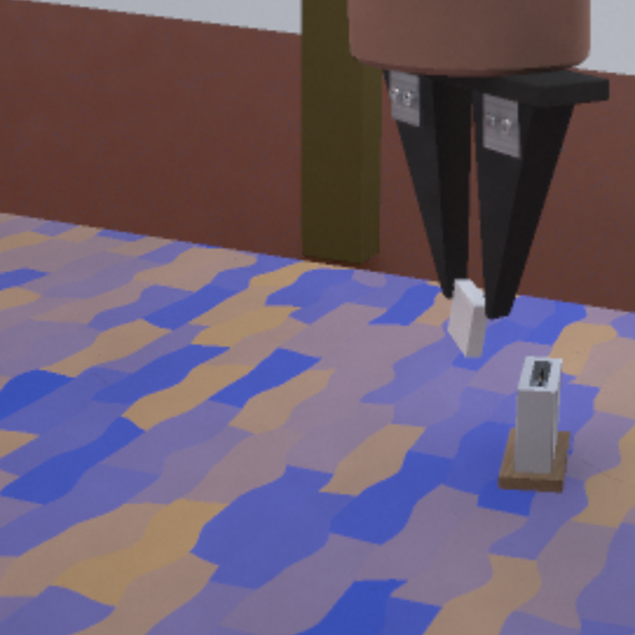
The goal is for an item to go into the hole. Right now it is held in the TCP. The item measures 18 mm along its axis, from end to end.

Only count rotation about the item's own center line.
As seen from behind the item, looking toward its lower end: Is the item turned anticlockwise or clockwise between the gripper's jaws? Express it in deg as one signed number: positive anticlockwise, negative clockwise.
-16
